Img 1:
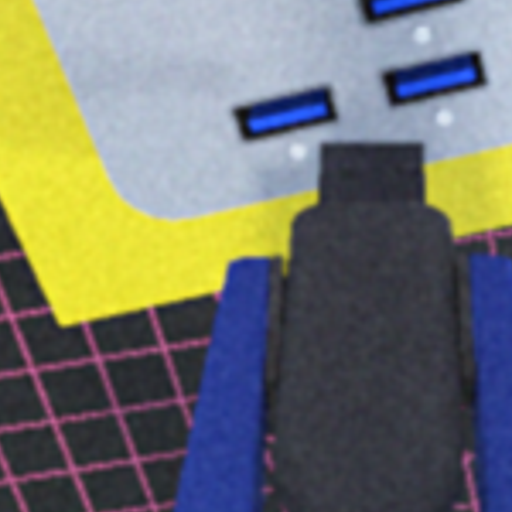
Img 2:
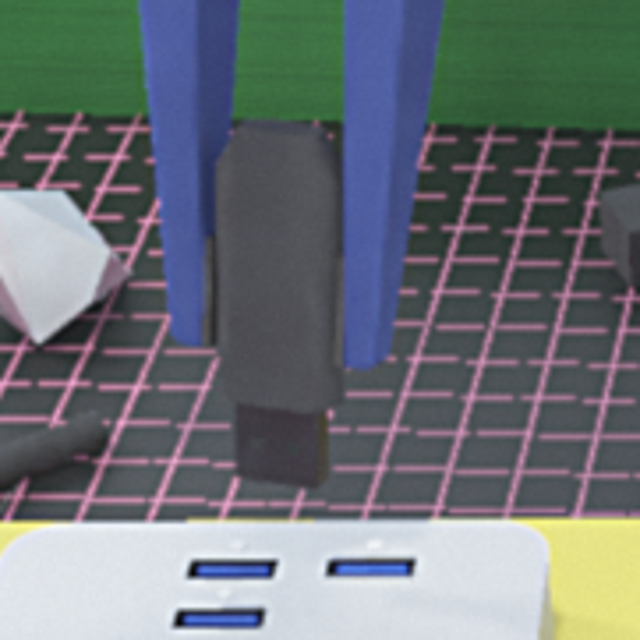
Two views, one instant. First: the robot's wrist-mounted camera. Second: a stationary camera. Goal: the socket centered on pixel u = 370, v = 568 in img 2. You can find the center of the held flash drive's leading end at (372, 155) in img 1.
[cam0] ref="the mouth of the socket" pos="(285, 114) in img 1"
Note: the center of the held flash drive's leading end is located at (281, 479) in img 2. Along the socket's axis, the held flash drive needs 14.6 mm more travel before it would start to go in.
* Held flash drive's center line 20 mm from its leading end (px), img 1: (370, 282)
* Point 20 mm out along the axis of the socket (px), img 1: (276, 196)
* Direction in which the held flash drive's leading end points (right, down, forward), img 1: [-0.01, -0.67, 0.74]
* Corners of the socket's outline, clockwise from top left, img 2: (327, 558), (418, 557), (414, 578), (323, 579)
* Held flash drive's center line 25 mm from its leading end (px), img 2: (282, 308)
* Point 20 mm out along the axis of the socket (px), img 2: (358, 448)
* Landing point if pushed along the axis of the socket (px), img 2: (291, 566)
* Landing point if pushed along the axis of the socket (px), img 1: (372, 98)
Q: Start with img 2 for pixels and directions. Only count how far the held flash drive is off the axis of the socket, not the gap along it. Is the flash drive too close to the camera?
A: No.
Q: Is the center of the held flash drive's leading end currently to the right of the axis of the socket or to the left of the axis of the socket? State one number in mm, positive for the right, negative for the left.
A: -11
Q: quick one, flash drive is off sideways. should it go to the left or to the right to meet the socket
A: to the right
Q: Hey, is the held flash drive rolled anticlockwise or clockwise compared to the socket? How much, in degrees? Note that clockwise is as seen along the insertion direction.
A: 15° clockwise
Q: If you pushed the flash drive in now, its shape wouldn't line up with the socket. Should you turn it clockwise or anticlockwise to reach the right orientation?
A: Turn it anticlockwise.
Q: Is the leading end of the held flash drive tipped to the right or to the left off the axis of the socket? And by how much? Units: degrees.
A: 6° left
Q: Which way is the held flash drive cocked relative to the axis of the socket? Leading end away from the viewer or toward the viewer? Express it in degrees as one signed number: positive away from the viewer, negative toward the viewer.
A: -11
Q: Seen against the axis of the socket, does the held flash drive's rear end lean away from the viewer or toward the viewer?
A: Away
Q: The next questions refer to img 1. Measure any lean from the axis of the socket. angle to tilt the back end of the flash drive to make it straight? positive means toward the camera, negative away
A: +12°
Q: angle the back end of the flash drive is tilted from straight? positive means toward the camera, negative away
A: -12°
